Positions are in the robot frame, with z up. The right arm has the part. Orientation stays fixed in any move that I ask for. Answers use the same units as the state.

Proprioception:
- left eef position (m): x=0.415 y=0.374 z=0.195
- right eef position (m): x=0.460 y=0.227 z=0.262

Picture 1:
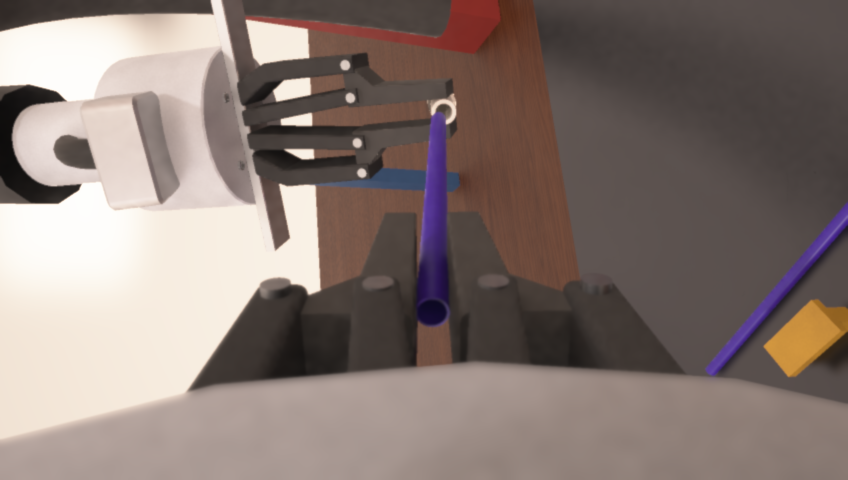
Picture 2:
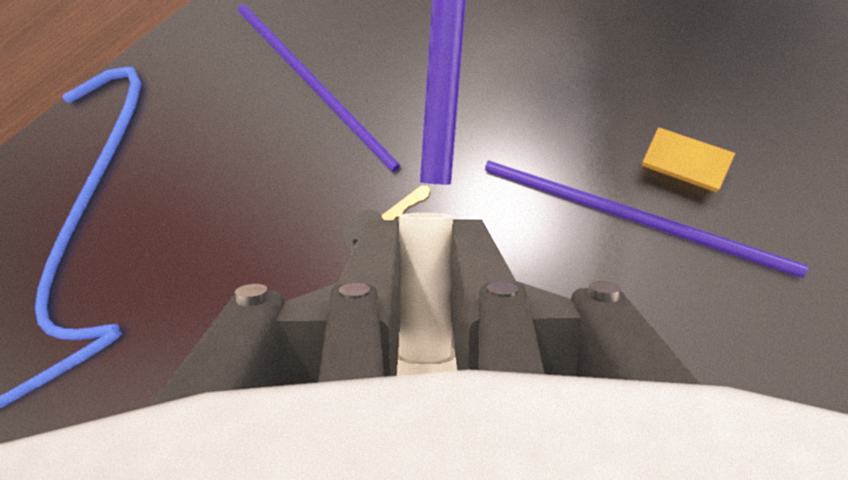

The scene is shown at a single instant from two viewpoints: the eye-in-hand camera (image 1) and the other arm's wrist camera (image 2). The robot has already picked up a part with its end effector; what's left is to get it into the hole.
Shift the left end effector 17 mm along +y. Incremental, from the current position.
x=0.000 y=0.017 z=0.000
